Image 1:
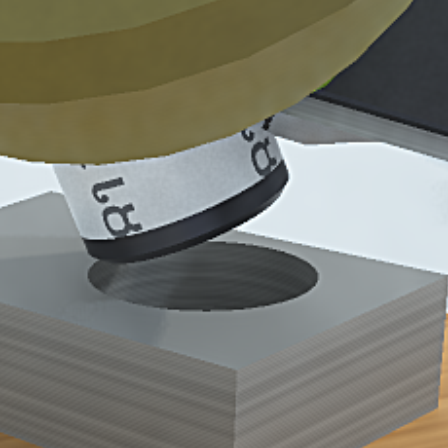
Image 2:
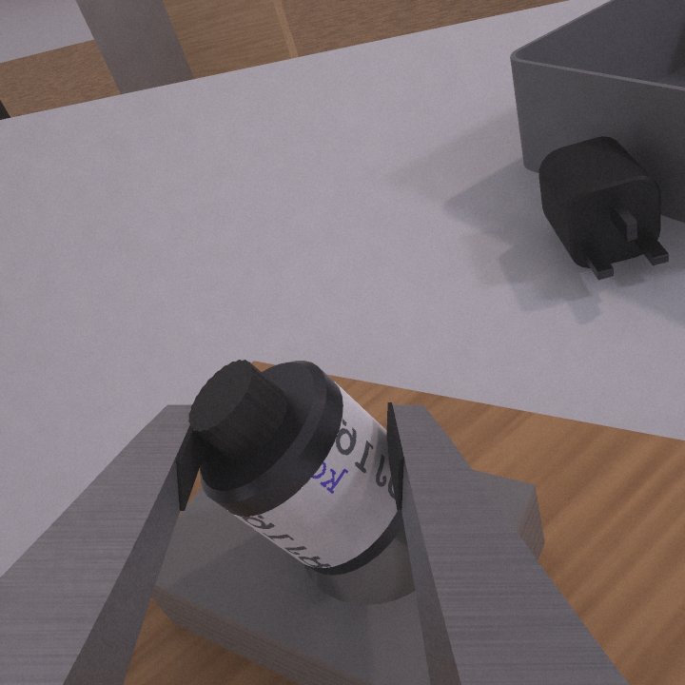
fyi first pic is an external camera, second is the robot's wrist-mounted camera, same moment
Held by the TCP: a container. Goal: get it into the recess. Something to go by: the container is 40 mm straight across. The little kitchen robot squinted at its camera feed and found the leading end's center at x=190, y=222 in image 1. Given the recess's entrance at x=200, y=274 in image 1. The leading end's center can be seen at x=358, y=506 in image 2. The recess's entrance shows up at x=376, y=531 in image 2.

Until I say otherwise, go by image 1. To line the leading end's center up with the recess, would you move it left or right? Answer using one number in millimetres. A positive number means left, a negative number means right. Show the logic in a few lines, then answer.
Leading end at x=190, y=222, recess at x=200, y=274
Gap along the axis ≈ 9.9 mm
Pushed straight in, it lands at x=188, y=271
Its miss has a component of 12.2 px left
Scale that way ≈ 5.32 px/mm
Offset = 12.2 / 5.32 = 2.3 mm
Answer: -2.3
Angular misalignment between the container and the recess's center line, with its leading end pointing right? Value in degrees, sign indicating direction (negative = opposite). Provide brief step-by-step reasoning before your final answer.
Leading end at x=190, y=222
10 mm back along its center line: x=171, y=175
If it were straight, that would be at x=191, y=171
The difference has a component of 19.9 px left
At about 5.4 px/mm, that's 19.9 / 5.4 = 3.7 mm
Its top leans asin(3.7 / 10) = 22° that way, so its leading end points right
Answer: 22
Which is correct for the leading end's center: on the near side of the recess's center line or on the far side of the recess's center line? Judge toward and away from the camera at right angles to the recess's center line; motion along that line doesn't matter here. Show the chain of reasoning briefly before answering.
Image 1: leading end at x=190, y=222, recess at x=200, y=274
Image 2: leading end at x=358, y=506, recess at x=376, y=531
Let g be the gap along the axis, d the offset away from image 1's camera, and s the offset to the right in image 1
s ≈ -2.3 mm
In image 1 it looks 10.0 mm out along the axis: 0.95 g + 0.31 d = 10.0
In image 2 it looks 7.8 mm out along the axis: 0.61 g + 0.78 d - 0.13 s = 7.8
Solving: g = 9.9 mm, d = 1.9 mm
Answer: far side
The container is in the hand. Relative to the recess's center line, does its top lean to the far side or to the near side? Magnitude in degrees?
1° to the far side
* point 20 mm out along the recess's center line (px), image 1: x=204, y=174
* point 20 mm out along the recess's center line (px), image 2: x=357, y=485
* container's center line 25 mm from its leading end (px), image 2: x=298, y=458
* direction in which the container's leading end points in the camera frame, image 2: [0.61, 0.61, 0.51]
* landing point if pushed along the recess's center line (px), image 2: x=367, y=528
